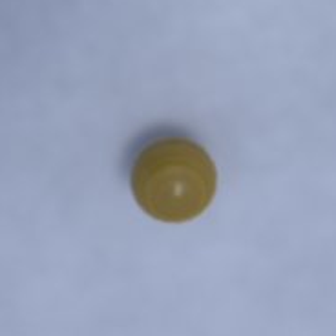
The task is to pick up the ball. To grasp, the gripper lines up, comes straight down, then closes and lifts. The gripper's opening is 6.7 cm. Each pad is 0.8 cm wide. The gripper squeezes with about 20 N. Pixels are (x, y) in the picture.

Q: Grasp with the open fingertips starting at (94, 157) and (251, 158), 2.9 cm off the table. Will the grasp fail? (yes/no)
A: yes
